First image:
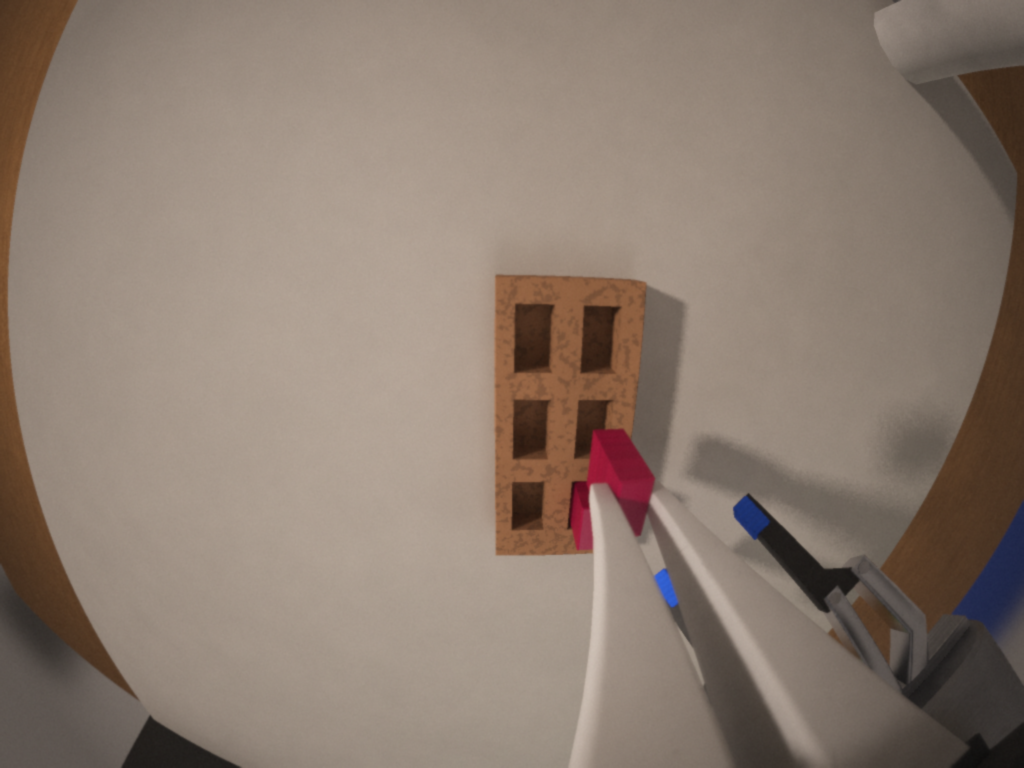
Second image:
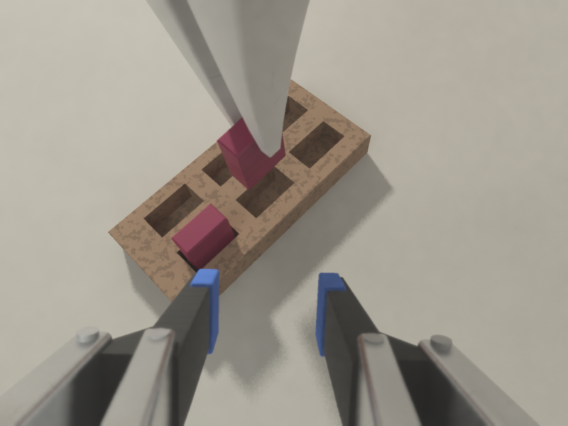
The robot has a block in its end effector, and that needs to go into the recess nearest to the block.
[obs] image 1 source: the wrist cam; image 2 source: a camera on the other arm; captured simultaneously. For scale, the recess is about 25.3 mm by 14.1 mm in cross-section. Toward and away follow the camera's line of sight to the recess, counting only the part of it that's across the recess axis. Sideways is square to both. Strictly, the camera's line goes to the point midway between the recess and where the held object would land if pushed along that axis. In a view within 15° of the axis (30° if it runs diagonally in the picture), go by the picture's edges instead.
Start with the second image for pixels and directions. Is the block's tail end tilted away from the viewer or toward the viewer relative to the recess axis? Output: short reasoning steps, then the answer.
Leading end at (259, 166)
20 mm back along its center line: (252, 142)
If it were straight, that would be at (253, 137)
The difference has a component of 4.2 px toward the viewer
At about 2.17 px/mm, that's 4.2 / 2.17 = 1.9 mm
Its tail end leans asin(1.9 / 20) = 5° that way, so its leading end points away from the viewer
So: Toward
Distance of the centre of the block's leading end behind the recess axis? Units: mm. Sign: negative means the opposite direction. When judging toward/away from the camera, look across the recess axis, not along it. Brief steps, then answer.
The second image: leading end at (259, 166), recess at (265, 191)
The first image: leading end at (604, 456), recess at (593, 430)
Let g be the gap along the axis, d the offset away from the second image's camera, and s the offset to the right in the second image
s ≈ -0.4 mm
In the second image it looks 10.9 mm out along the axis: 0.49 g + 0.87 d = 10.9
In the first image it looks 9.6 mm out along the axis: 0.46 g - 0.79 d - 0.41 s = 9.6
Solving: g = 21.4 mm, d = 0.5 mm
So: 0.5
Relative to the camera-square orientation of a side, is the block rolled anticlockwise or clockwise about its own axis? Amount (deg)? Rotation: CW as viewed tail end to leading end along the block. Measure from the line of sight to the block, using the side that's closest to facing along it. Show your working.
Across its leading end, its midline runs from (241, 182) to (275, 149)
Square to the camera, that would run from (235, 172) to (282, 159)
So it's rolled about 31° anticlockwise
So: 31° anticlockwise
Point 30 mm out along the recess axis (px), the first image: (611, 468)
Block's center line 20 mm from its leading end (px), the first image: (621, 490)
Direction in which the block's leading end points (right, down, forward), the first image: [-0.08, -0.38, 0.92]
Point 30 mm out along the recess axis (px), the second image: (257, 155)
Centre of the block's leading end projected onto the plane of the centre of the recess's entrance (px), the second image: (264, 190)
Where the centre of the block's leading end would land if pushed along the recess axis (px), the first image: (592, 430)
